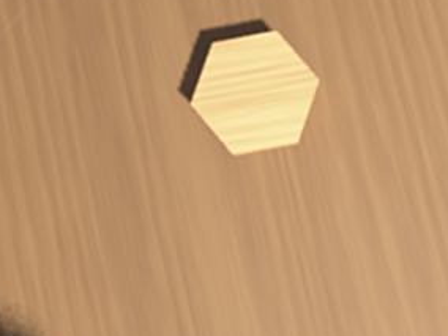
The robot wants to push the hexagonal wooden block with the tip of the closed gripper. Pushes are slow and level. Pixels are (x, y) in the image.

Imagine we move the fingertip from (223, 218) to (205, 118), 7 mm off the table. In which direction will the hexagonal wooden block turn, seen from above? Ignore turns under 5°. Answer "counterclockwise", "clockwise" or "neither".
clockwise
